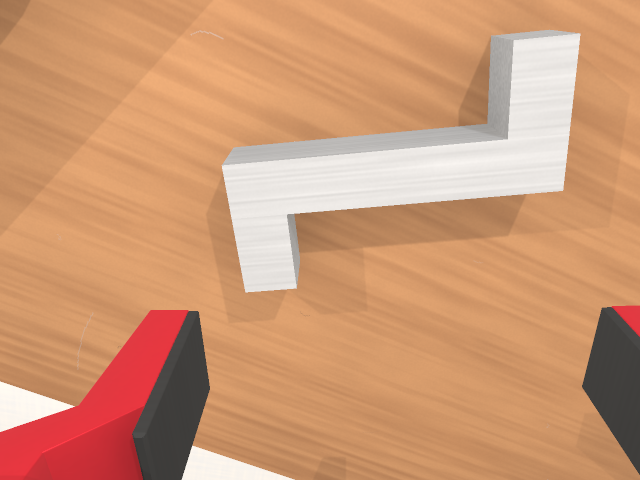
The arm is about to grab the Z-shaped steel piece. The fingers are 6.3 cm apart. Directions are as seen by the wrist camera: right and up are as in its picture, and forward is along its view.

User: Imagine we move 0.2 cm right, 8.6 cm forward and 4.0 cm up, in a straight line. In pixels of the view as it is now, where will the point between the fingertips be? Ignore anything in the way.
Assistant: (362, 173)

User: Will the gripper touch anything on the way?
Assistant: Yes
